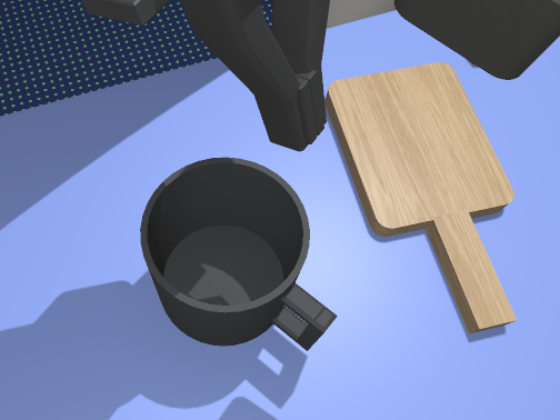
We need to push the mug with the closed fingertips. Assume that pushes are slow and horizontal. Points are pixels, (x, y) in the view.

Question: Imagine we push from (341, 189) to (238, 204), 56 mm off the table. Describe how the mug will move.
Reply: It slides, and turns counterclockwise by about 35° (seen from above).
